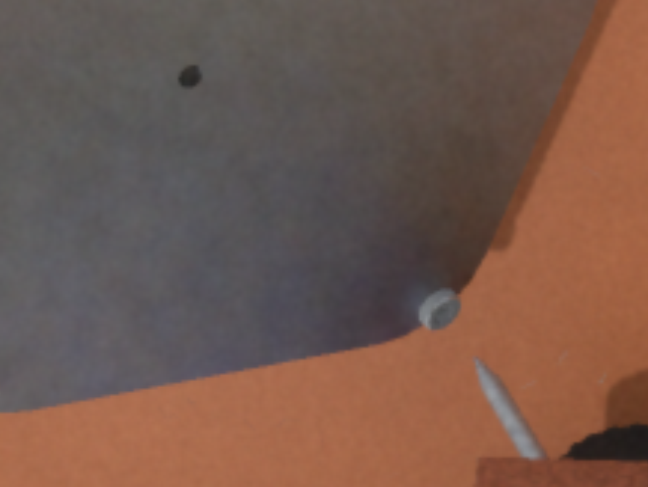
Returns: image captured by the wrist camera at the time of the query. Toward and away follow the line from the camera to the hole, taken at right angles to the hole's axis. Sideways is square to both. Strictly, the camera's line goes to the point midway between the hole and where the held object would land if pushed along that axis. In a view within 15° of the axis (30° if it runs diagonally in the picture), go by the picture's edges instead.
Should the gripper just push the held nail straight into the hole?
No. Swing the held nail's back end 11 deg right and 6 deg toward the camera, pivoting on its tip. Shift the held nail 1.7 mm left and 3.6 mm toward the camera. Then slide it straight in.
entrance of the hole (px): (190, 76)
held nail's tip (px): (475, 357)
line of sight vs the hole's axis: 45 deg
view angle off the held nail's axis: 67 deg
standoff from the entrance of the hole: 40.6 mm
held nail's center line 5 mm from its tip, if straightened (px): (511, 396)
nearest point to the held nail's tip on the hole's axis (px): (445, 354)
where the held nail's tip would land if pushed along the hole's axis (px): (223, 85)
